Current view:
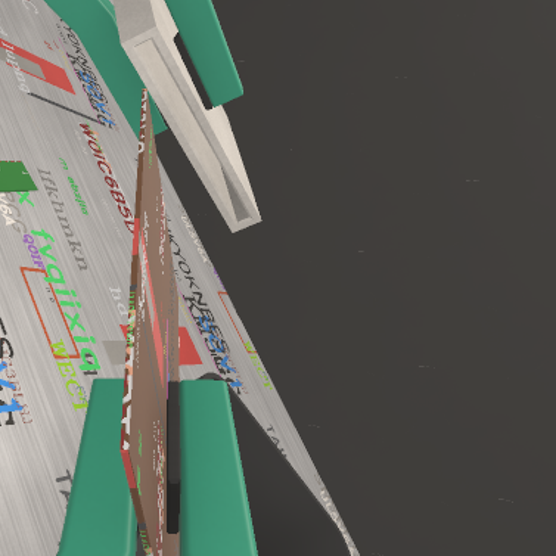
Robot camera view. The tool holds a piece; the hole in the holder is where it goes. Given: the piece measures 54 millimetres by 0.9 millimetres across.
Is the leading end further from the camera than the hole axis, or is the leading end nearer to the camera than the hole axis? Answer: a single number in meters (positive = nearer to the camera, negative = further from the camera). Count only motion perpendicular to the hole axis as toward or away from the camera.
-0.0057
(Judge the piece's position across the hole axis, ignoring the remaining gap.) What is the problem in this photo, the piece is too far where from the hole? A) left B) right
A
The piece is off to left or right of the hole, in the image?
Left
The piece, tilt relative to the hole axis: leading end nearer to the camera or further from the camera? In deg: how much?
Further, 10 deg
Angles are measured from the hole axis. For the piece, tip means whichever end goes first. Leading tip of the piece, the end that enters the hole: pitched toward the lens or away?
Away
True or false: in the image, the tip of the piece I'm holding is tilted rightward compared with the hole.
True
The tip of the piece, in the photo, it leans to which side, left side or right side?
right
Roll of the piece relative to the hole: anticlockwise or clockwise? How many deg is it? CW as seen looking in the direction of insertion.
Clockwise, 18 deg
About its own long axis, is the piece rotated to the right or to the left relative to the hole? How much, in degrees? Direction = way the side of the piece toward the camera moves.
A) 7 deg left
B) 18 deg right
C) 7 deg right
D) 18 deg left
B
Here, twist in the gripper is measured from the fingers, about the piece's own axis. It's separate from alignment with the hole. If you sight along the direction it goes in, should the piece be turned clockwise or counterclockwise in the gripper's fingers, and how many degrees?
Clockwise, 8 degrees
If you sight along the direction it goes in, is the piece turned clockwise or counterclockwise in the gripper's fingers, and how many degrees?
Counterclockwise, 8 degrees
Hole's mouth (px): [199, 142]
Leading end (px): [161, 201]
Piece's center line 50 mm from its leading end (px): [160, 373]
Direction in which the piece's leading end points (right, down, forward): [0.03, -0.56, 0.83]
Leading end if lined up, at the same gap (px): [206, 170]
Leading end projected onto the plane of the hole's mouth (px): [156, 172]
